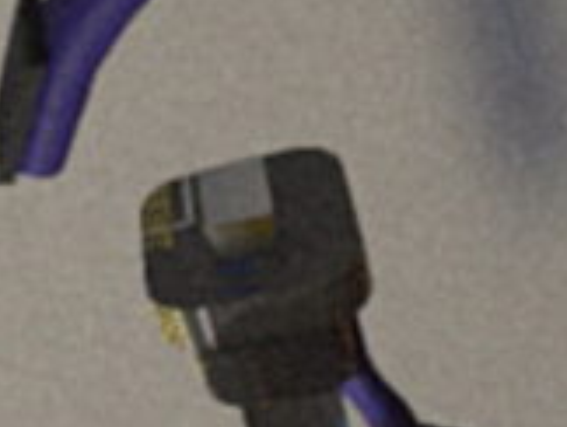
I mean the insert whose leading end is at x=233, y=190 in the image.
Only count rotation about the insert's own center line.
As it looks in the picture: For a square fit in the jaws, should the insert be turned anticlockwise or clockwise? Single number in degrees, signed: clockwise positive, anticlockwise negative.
+30
